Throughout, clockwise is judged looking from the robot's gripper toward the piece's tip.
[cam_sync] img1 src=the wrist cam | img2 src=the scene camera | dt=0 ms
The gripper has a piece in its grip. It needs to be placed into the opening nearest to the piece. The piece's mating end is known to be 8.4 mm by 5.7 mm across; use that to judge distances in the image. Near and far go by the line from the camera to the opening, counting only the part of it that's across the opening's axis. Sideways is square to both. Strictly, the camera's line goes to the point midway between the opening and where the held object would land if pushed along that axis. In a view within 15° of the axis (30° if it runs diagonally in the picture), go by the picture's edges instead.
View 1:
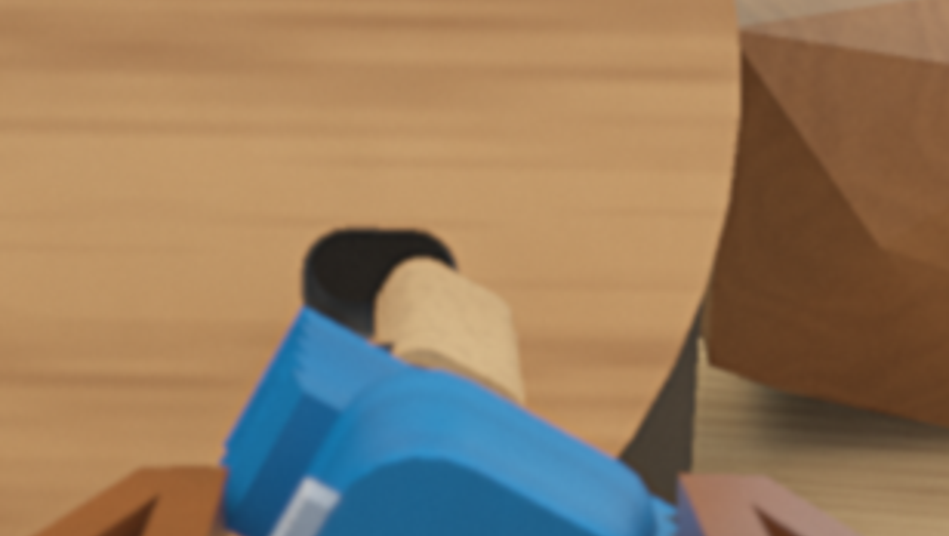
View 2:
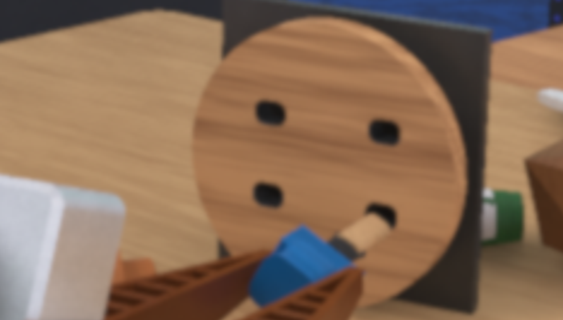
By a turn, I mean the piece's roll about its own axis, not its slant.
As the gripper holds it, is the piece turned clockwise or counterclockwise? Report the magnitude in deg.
29° clockwise
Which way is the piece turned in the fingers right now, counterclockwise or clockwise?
Clockwise
